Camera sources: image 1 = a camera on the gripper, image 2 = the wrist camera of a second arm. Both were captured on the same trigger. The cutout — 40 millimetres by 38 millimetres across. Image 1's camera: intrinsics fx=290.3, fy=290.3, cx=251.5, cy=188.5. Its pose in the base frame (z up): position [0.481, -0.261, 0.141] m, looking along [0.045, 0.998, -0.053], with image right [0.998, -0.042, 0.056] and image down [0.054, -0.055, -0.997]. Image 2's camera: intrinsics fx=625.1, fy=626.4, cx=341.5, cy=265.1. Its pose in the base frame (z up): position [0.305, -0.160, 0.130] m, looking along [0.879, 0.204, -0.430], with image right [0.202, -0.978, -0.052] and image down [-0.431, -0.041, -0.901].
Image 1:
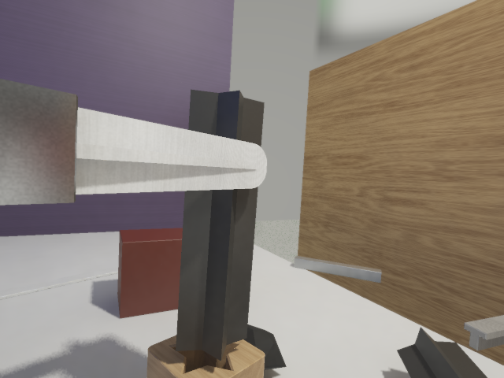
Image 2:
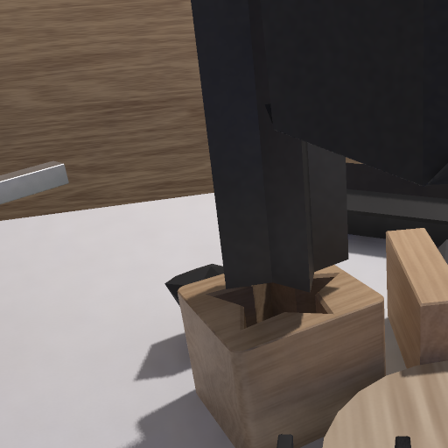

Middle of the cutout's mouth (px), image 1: (206, 350)
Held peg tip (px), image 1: (209, 337)
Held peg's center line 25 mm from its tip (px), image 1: (212, 294)
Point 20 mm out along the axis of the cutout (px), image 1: (208, 316)
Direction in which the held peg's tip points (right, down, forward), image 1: [-0.07, 0.99, 0.07]
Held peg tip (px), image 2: (281, 265)
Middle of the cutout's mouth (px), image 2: (277, 292)
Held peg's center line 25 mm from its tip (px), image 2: (275, 187)
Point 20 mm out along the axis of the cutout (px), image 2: (271, 233)
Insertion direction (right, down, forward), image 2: [0.05, 0.90, 0.43]
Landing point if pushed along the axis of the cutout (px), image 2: (284, 290)
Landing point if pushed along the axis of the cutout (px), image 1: (209, 352)
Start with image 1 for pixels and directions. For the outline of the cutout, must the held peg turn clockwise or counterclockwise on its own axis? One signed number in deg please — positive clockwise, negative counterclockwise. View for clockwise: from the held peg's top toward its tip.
-23
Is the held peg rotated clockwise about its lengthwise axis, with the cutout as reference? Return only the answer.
Yes
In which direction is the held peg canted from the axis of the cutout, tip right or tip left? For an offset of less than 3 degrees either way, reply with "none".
none
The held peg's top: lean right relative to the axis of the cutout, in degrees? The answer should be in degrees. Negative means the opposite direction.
+1
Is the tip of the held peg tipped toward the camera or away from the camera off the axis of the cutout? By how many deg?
Away, 1 degree
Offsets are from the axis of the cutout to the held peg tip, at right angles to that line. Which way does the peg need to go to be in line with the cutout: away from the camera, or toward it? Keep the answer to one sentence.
It needs to go away from the camera.
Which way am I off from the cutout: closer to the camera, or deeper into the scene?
Closer to the camera.
